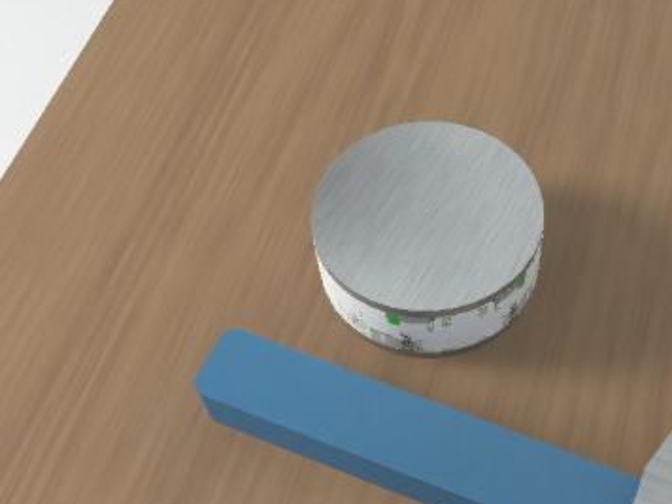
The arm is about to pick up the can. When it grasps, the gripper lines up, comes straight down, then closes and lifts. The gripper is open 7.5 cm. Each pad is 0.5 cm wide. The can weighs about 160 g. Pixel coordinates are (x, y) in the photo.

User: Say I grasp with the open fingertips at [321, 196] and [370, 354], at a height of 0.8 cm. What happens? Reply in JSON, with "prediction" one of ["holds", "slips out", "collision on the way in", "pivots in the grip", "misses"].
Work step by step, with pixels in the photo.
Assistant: Way in: clear.
The fingers overlap it by 2.7 cm from their tips.
They meet a corner or a slope.
That's too steep for friction to hold.
Answer: {"prediction": "slips out"}
